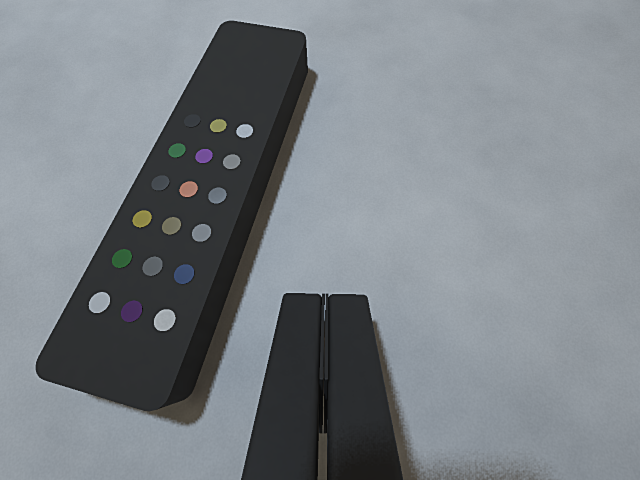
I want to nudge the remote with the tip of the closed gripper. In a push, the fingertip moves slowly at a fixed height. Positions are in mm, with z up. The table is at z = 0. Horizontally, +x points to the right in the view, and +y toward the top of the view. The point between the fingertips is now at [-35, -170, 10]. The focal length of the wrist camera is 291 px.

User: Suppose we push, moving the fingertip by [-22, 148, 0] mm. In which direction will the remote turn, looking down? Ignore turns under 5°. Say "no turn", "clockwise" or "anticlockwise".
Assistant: anticlockwise

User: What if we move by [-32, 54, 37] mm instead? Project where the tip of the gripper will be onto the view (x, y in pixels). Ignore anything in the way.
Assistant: [219, 122]

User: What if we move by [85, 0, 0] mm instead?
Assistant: [568, 317]

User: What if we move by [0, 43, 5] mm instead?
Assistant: [324, 204]
